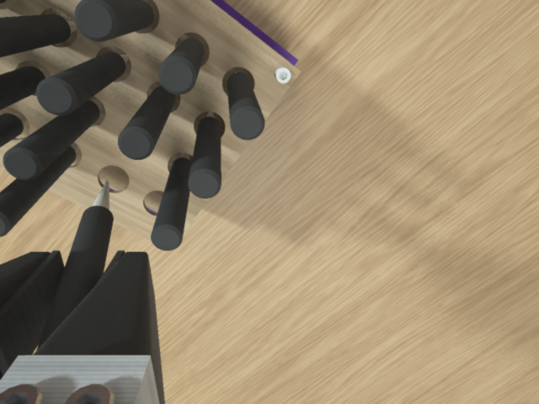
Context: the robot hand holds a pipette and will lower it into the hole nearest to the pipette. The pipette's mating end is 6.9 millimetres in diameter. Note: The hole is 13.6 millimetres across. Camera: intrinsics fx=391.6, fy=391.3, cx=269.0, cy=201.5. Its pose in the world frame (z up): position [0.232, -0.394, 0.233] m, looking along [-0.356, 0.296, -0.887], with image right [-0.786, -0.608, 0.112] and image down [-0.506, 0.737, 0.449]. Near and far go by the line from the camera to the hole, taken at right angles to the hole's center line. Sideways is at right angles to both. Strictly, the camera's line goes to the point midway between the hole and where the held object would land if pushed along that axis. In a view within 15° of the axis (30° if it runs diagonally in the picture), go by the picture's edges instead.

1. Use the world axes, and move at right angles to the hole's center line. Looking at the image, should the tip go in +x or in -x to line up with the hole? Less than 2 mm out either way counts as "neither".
neither

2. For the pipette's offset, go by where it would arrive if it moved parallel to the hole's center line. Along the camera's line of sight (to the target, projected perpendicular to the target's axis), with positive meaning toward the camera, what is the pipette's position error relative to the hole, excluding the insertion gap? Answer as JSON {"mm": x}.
{"mm": 7.5}

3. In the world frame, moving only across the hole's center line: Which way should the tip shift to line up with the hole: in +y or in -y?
+y

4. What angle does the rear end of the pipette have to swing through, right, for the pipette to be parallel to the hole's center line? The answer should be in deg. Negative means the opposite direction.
-7

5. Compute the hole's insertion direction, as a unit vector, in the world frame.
[0.00, 0.00, -1.00]

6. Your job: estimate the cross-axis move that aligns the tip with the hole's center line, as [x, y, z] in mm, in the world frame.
[-1.6, 7.4, 0.0]
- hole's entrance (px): (113, 179)
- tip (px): (107, 182)
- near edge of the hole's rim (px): (120, 167)
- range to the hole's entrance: 18.9 cm
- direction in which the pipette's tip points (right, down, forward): [-0.25, -0.45, 0.86]

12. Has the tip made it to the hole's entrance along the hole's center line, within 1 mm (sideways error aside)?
no
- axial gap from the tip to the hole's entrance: 1.93 cm
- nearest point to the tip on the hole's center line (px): (102, 198)
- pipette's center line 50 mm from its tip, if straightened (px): (62, 253)
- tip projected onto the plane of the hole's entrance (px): (118, 164)
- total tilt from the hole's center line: 8 deg
